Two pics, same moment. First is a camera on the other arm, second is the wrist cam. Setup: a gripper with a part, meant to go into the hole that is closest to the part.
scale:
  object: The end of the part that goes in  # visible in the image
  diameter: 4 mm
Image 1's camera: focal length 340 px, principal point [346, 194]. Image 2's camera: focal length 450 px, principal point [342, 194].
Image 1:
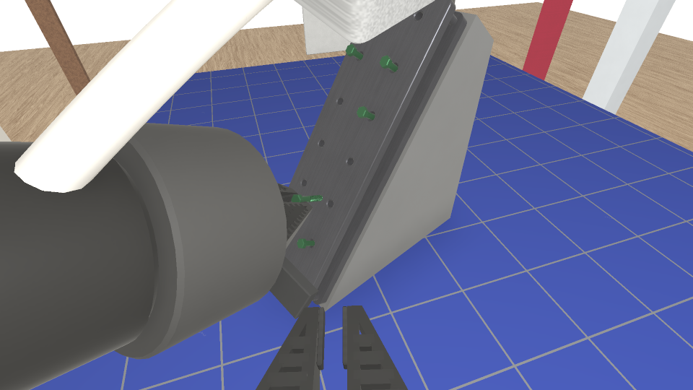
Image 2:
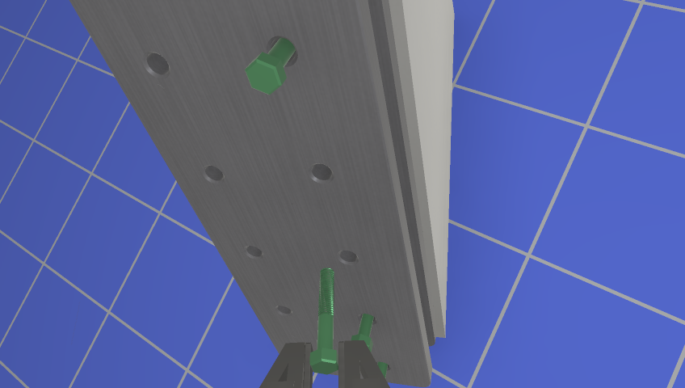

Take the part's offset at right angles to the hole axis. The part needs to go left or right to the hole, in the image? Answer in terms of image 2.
Right

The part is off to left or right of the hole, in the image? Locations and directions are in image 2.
Left

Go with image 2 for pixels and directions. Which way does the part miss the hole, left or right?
left

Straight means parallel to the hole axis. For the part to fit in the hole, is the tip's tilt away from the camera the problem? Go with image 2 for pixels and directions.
Yes

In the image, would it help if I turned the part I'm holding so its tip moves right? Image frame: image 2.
Yes
